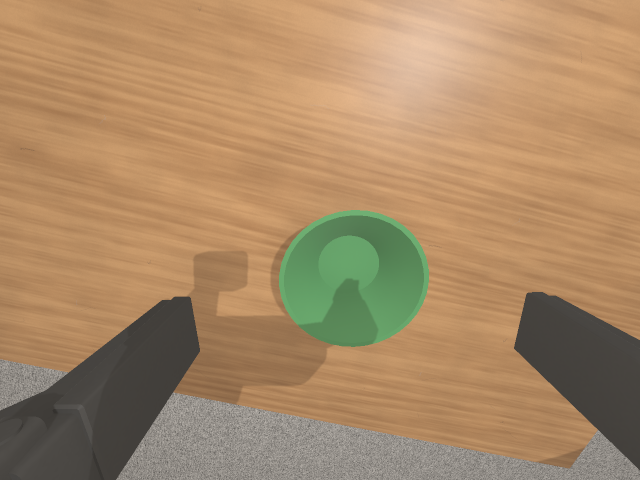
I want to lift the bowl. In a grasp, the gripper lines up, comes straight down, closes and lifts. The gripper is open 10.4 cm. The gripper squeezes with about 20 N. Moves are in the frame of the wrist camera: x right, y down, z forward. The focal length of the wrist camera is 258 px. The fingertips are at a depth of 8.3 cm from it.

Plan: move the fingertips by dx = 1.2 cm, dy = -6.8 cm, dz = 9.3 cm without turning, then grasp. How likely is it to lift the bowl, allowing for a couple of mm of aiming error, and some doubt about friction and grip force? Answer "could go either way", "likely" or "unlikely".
unlikely

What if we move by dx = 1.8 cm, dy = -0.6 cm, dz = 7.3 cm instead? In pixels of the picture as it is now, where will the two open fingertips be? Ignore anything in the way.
[282, 275] and [455, 273]

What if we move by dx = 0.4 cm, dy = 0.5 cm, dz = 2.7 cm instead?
[236, 315] and [480, 312]

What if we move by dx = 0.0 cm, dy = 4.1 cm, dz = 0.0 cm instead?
[196, 451] and [518, 450]
